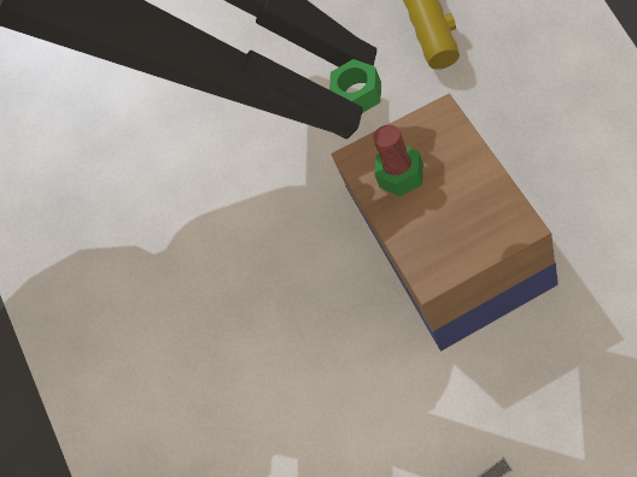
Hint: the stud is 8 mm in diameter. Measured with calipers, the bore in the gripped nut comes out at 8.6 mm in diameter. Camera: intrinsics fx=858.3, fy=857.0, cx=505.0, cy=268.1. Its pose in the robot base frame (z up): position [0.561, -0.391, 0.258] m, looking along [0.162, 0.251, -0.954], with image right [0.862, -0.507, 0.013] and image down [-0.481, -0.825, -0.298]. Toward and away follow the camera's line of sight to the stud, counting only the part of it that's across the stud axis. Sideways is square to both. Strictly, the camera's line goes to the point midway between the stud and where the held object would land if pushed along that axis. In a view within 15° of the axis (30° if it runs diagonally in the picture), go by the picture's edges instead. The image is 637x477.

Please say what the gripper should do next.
Move the gripped nut 3.3 mm right and 15.0 mm toward the camera. Then slide it straight on.

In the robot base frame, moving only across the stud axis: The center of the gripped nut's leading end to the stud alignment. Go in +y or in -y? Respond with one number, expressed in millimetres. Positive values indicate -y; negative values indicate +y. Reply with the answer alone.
14.9

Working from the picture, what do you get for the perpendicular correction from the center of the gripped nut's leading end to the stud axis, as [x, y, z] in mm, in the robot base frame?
[0.7, -14.9, 3.5]

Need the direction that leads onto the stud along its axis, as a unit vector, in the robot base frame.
[0.00, -0.23, -0.97]

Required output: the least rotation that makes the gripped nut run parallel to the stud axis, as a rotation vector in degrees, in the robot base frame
[-2, 2, -1]
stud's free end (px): (386, 135)
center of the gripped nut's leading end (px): (359, 95)
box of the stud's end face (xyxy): [373, 124, 400, 146]
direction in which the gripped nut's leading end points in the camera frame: [0.12, 0.44, 0.89]
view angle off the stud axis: 40 degrees
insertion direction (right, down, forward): [0.10, 0.48, 0.87]
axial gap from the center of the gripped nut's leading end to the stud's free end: 2.5 mm
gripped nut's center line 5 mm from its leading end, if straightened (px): (354, 83)
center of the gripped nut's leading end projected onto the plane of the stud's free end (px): (361, 100)
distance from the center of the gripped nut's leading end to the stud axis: 15.3 mm
